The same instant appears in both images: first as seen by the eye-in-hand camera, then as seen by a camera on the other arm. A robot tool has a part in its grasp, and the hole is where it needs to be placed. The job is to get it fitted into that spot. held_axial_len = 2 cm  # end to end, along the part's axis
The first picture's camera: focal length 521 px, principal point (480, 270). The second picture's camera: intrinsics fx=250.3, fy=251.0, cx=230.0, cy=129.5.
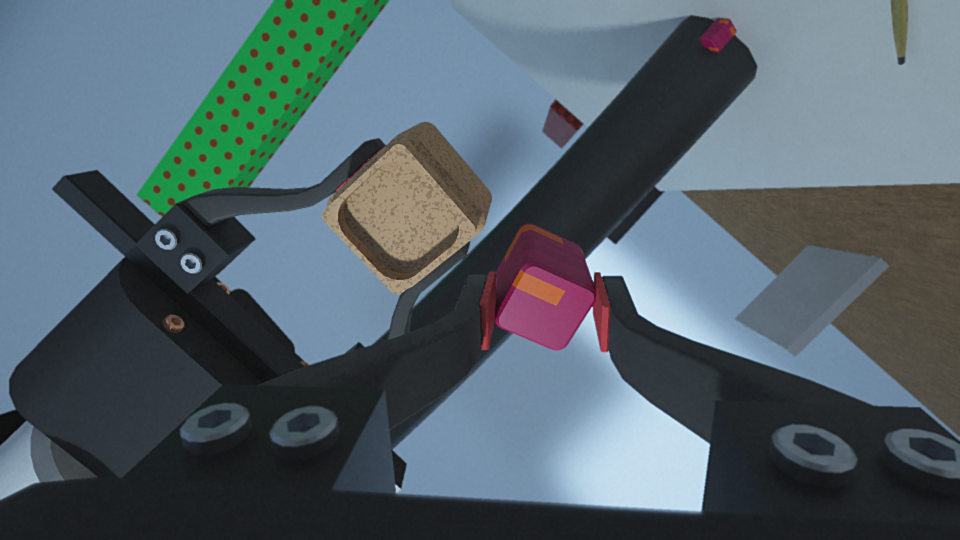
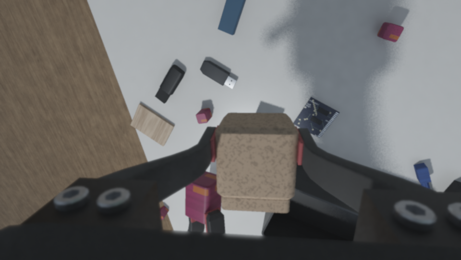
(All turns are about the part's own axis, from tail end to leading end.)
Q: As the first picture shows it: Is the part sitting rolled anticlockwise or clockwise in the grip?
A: clockwise
